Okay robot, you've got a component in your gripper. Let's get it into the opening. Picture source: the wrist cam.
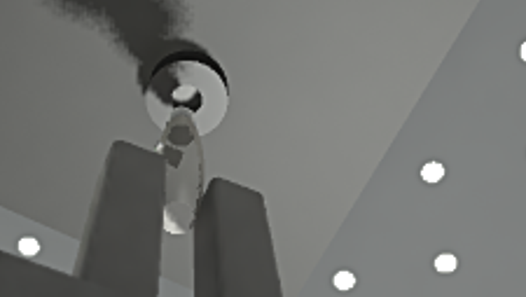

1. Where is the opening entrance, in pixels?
(186, 100)
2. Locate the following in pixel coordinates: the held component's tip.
(181, 120)
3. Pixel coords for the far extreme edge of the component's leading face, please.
(179, 133)
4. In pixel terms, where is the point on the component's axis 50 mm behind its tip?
(178, 212)
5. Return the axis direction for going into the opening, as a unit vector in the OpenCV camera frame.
[0.04, -0.34, 0.94]
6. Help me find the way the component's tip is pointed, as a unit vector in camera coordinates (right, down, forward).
[0.00, -0.32, 0.95]
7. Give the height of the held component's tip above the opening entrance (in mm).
9.6 mm
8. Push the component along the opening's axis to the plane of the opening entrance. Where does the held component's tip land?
(183, 106)
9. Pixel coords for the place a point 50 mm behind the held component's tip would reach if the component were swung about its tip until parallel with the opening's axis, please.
(165, 218)
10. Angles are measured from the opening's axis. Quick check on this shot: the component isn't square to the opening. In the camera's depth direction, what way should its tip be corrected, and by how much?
Toward the camera, 2°
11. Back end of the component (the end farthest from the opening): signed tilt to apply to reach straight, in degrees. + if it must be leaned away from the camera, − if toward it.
2°
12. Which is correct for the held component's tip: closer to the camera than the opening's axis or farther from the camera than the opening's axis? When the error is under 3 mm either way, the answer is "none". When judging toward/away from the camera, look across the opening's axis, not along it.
none
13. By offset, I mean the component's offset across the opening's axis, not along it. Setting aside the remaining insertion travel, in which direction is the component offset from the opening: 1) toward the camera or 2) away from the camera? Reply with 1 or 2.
2
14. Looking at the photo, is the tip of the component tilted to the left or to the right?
To the left.
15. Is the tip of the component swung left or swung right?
It's swung left.
